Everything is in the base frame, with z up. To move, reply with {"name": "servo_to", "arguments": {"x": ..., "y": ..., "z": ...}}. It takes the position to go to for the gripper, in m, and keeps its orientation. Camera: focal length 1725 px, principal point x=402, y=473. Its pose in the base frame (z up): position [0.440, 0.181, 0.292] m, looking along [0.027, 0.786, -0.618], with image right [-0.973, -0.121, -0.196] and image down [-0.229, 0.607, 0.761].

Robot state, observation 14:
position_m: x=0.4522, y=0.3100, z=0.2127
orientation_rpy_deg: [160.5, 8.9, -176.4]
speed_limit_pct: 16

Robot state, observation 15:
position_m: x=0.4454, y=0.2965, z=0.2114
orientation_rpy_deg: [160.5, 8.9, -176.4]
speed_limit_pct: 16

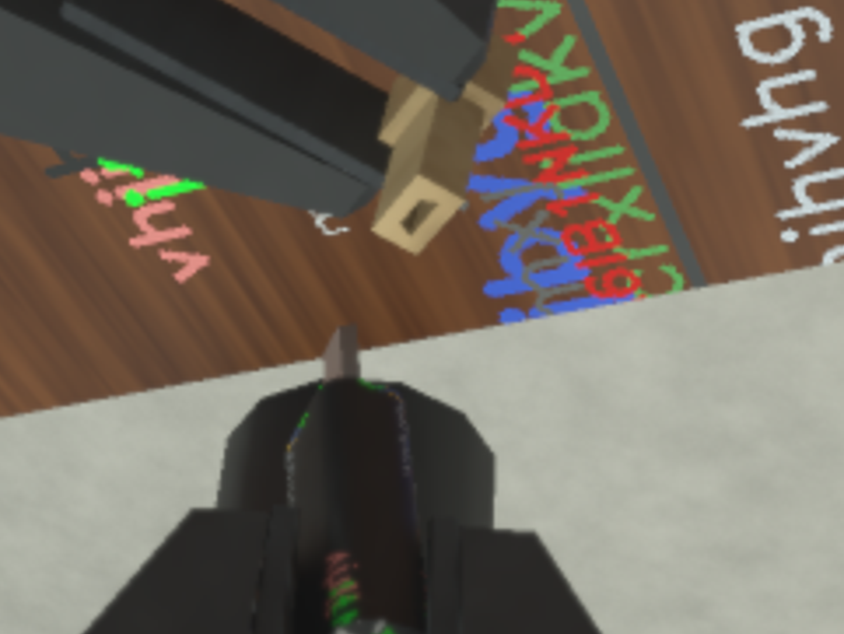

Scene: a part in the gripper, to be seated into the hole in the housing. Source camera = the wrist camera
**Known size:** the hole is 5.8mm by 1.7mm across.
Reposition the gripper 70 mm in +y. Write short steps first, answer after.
Now at x=0.4454, y=0.2965, z=0.2114
Move by x=0.0000, y=0.0700, z=0.0000
x: 0.4454 + 0.0000 = 0.4454
y: 0.2965 + 0.0700 = 0.3665
z: 0.2114 + 0.0000 = 0.2114
Answer: {"name": "servo_to", "arguments": {"x": 0.4454, "y": 0.3665, "z": 0.2114}}

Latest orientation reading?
[160.5, 8.9, -176.4]
